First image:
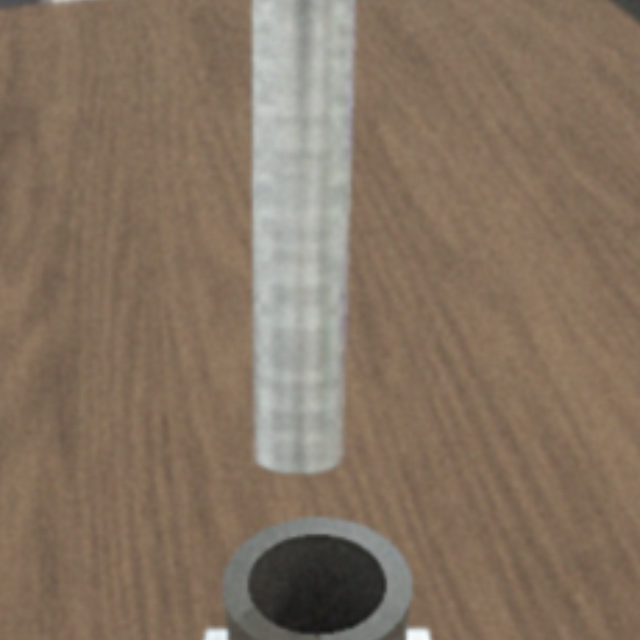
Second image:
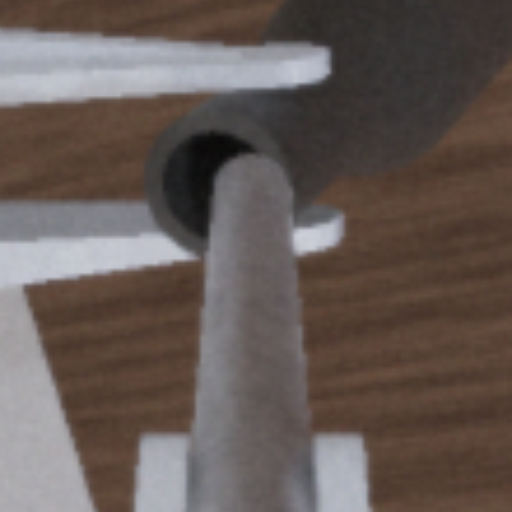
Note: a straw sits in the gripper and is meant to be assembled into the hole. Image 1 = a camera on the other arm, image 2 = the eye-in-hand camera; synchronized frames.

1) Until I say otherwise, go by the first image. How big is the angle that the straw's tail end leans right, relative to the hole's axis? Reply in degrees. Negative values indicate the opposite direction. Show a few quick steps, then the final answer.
Tip at (298, 455)
30 mm back along its center line: (303, 51)
If it were straight, that would be at (293, 73)
The difference has a component of 9.7 px right
At about 15.87 px/mm, that's 9.7 / 15.87 = 0.6 mm
Its tail end leans asin(0.6 / 30) = 1° that way, so its tip points left
So: 1
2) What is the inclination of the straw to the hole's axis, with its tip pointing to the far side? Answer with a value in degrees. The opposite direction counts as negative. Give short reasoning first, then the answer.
If it were straight, the straw would be seen about 51° from end-on
It's seen about 67° from end-on
Its tail end leans 67 - 51 = 16° to the far side, so its tip points to the near side
So: -16
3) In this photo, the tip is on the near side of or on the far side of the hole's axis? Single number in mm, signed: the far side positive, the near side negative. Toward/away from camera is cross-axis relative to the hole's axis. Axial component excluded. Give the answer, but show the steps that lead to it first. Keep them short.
The first image: tip at (298, 455), hole at (317, 582)
The second image: tip at (251, 191), hole at (217, 187)
Let g be the gap along the axis, d the offset away from the first image's camera, and s the offset to the right in the first image
s ≈ -1.4 mm
In the first image it looks 9.6 mm out along the axis: 0.69 g + 0.72 d + 0.01 s = 9.6
In the second image it looks -2.1 mm out along the axis: 0.39 g - 0.76 d + 0.53 s = -2.1
Solving: g = 7.9 mm, d = 5.8 mm
So: 5.8
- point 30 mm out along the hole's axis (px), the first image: (317, 229)
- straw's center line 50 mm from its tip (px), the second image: (251, 393)
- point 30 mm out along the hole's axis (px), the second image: (101, 281)
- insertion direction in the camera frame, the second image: [0.28, -0.39, 0.88]
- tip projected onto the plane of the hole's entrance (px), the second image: (275, 170)
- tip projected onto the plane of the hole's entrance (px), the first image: (299, 530)
